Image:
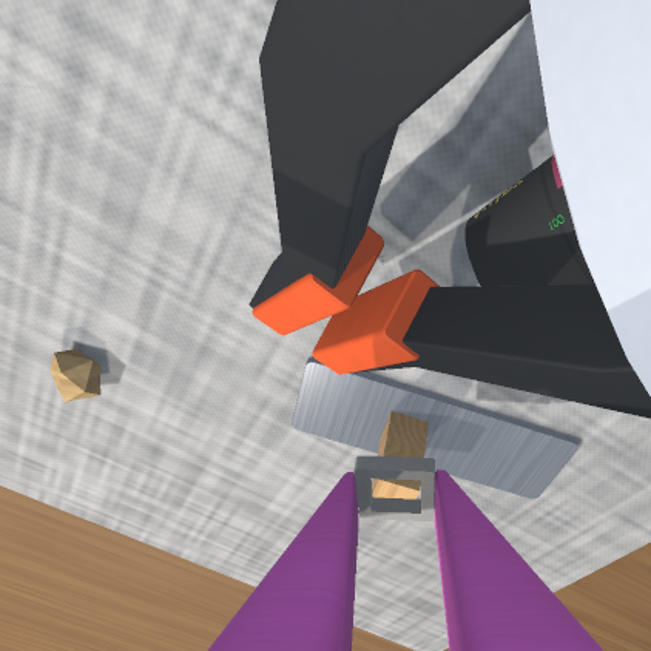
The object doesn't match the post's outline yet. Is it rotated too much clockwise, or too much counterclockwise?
It's rotated too much counterclockwise.
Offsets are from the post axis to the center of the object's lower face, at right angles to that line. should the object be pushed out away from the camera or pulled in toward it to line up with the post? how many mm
pushed out away from the camera, 21.6 mm
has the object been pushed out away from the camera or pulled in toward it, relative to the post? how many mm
pulled in toward the camera, 21.6 mm
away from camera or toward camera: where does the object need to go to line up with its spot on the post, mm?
away from camera, 21.6 mm
